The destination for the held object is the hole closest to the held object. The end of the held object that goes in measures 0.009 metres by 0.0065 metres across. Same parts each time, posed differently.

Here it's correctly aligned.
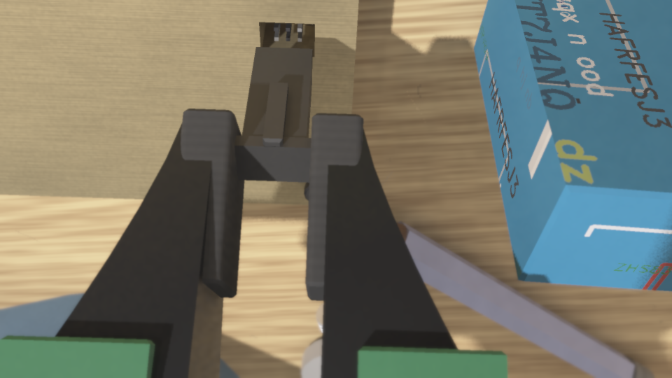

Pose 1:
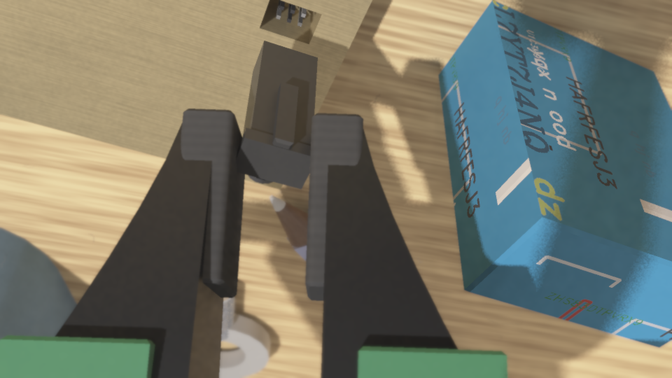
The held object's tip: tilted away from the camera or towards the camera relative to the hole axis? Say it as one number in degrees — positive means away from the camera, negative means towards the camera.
-0.1

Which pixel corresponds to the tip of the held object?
[285, 63]

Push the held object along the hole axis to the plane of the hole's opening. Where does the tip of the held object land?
[290, 20]

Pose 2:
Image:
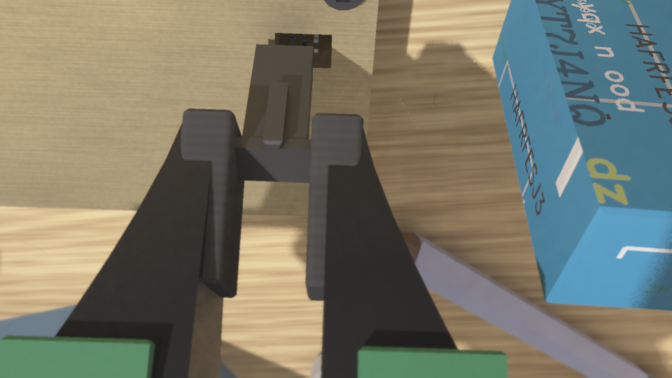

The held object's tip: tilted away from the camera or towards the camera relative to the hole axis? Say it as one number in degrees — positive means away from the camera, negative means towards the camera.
-2.2

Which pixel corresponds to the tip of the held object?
[285, 60]

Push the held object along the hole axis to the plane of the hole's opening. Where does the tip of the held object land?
[286, 50]

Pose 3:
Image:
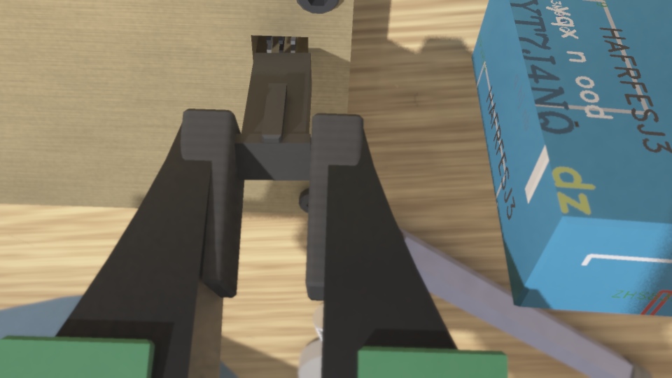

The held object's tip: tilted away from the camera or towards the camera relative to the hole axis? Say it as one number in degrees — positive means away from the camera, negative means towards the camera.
5.5

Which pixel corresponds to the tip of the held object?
[284, 68]

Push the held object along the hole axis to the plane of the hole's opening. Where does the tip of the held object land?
[285, 58]

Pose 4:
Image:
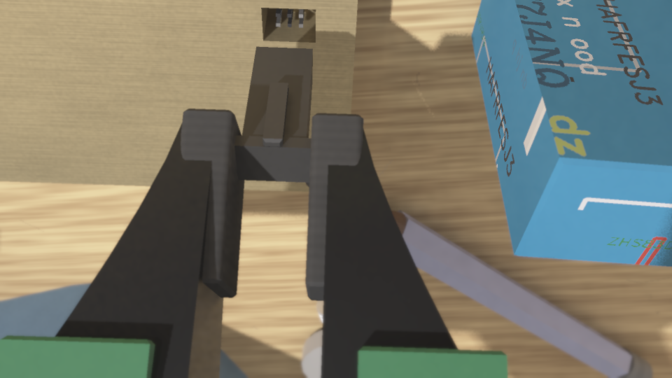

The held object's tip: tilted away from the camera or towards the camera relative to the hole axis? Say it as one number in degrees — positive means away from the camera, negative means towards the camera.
-0.7

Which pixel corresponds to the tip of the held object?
[285, 62]

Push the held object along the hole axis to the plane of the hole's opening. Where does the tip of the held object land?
[289, 25]

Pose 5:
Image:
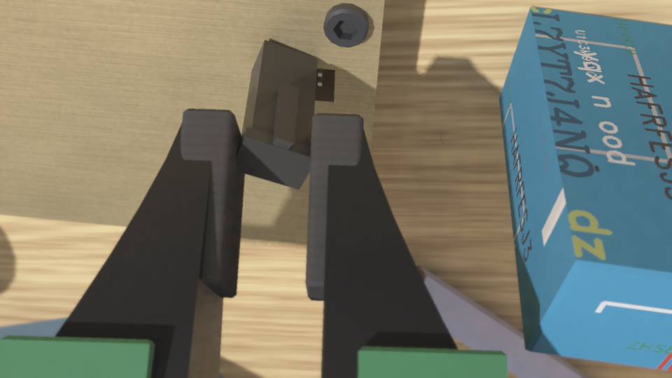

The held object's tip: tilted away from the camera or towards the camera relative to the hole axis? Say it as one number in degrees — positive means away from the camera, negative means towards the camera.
-0.7

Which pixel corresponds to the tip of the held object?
[284, 63]

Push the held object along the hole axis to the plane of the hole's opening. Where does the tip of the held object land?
[285, 61]

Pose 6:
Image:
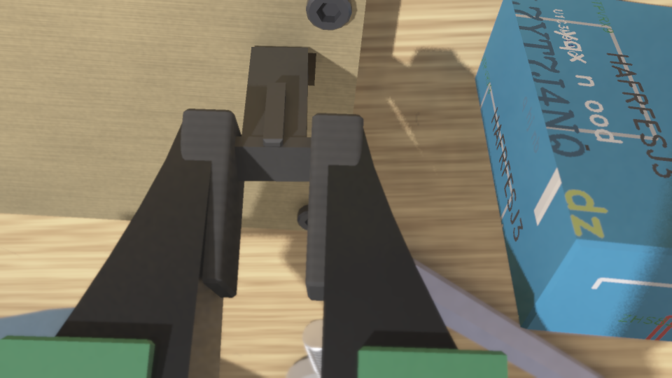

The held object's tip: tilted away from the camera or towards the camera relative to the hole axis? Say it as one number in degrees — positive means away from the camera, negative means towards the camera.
-0.2

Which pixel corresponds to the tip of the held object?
[280, 62]

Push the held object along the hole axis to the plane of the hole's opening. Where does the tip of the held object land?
[280, 61]

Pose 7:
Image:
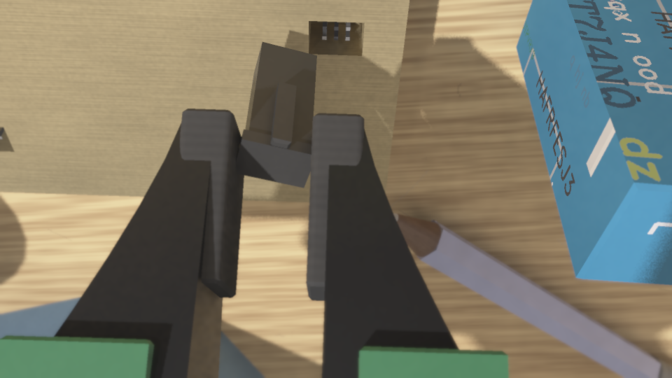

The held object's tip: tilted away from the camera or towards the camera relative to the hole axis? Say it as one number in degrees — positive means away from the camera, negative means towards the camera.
0.0

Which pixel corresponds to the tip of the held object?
[285, 63]

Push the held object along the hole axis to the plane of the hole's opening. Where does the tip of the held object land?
[288, 37]
